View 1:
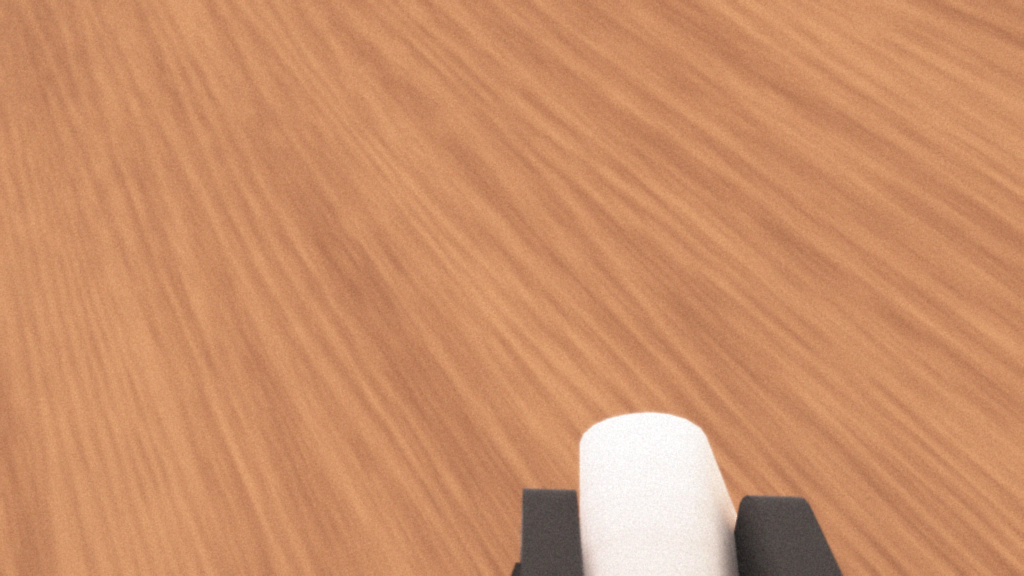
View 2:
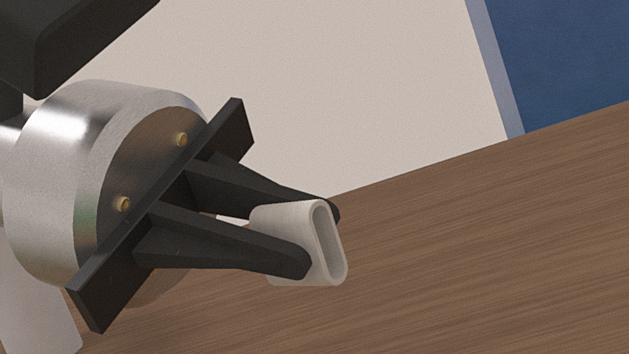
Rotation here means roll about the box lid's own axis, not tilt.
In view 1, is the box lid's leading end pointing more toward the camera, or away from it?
Away
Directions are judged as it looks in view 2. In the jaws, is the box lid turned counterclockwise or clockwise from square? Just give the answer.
Clockwise
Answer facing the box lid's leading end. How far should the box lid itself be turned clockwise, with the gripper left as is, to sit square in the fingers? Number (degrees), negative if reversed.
-20.8
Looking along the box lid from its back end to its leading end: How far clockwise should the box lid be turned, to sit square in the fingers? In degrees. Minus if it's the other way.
20.8
